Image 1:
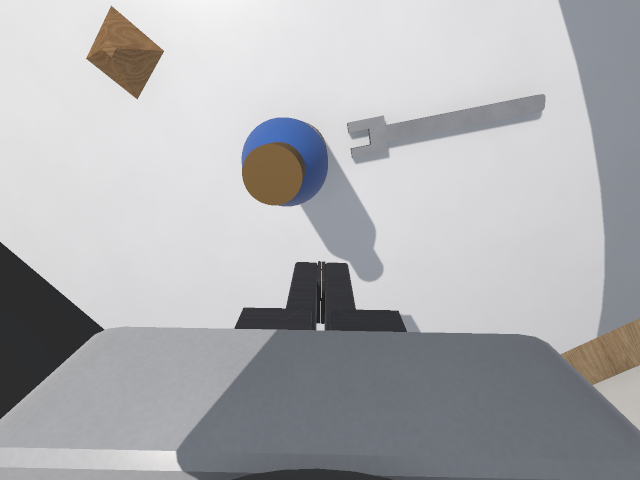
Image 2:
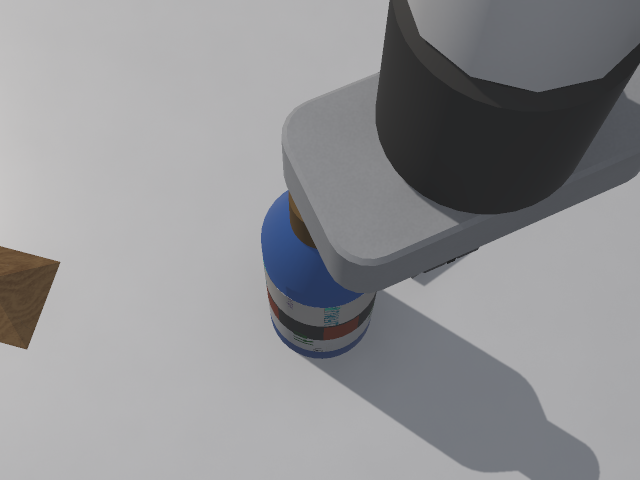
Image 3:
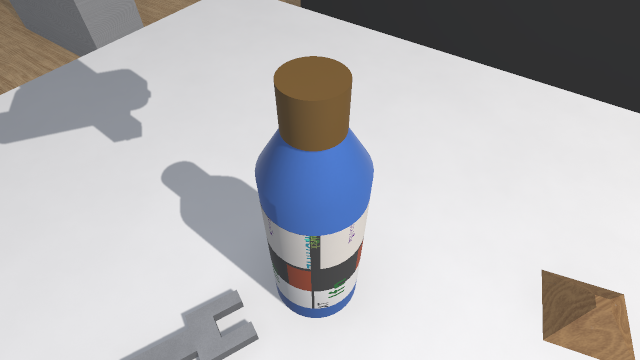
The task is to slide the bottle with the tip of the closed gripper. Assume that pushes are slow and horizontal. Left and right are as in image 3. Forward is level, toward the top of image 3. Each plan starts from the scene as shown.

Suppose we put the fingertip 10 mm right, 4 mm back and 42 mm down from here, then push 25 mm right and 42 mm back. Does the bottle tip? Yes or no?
Yes

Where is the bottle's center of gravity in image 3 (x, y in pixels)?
[315, 222]

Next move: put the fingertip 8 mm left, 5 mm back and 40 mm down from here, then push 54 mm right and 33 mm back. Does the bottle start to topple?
Yes.

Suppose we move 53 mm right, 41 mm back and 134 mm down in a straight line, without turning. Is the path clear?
No.

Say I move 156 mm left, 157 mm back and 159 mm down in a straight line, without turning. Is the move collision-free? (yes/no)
yes

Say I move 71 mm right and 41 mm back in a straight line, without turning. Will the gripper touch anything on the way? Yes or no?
No
